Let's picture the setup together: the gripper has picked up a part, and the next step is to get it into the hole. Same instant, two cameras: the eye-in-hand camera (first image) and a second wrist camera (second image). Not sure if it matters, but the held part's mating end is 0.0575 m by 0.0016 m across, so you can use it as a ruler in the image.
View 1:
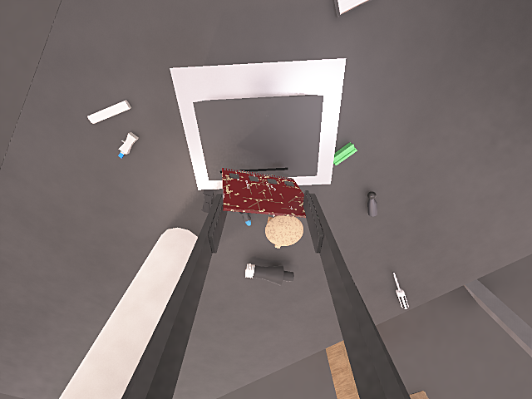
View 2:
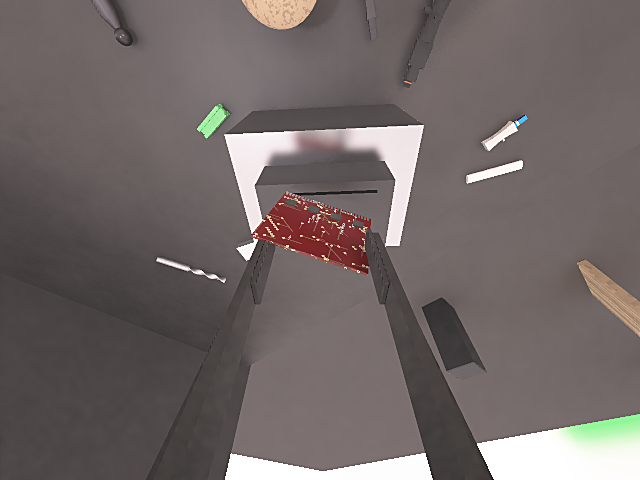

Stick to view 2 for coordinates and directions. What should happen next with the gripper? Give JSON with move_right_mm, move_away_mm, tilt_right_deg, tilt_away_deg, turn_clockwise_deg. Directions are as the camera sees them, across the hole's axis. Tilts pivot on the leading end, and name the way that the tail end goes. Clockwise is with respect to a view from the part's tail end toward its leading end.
{"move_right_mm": 5.0, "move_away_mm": -1.7, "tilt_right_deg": 11, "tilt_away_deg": 5, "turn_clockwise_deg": -17}
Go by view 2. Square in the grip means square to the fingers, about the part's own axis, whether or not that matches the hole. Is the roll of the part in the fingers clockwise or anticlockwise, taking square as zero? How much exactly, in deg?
Clockwise, 14.3°
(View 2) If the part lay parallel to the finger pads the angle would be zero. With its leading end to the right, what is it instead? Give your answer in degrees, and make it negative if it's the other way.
+11.4
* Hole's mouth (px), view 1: (253, 170)
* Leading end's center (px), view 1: (259, 174)
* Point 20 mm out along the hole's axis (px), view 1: (252, 179)
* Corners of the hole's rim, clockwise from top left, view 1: (220, 170), (287, 167), (287, 170), (220, 173)
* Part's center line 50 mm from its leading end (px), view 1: (273, 210)
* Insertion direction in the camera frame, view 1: [-0.01, -0.48, 0.88]
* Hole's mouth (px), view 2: (334, 192)
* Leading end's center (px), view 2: (328, 206)
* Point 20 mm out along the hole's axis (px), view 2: (336, 207)
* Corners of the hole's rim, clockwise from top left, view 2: (293, 193), (377, 189), (376, 192), (293, 196)
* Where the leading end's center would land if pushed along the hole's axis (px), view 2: (327, 195)
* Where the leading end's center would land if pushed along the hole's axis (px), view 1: (259, 167)
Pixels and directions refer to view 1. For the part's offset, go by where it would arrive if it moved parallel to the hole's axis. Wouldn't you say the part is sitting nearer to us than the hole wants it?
Yes
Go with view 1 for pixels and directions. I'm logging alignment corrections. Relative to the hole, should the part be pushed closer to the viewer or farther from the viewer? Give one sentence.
It should be pushed farther from the viewer.
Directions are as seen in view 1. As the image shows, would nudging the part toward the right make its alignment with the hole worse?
Yes
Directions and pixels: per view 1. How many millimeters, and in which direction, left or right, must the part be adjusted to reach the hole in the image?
5 mm, left
